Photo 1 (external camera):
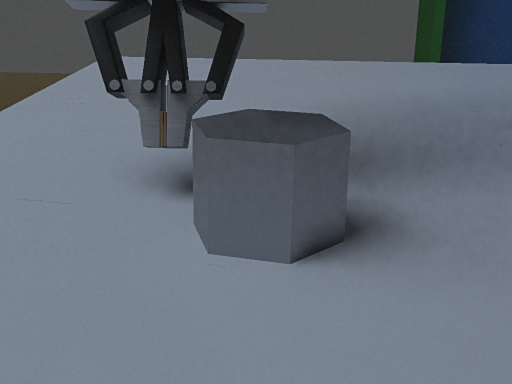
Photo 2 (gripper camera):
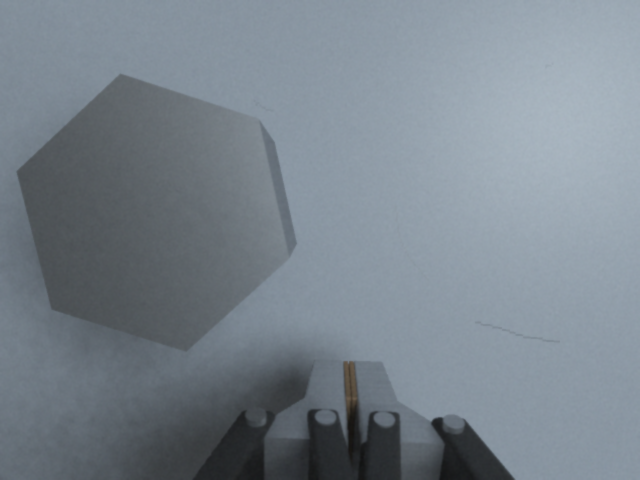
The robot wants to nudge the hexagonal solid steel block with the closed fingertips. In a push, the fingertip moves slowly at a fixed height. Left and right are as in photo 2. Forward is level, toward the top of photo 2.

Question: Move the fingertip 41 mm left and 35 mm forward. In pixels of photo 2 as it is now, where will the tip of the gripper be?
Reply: (193, 265)

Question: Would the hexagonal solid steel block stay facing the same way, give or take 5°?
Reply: No.

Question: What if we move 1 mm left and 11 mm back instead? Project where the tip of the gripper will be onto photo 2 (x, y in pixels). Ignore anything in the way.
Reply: (340, 431)

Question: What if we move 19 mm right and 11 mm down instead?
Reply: (407, 380)
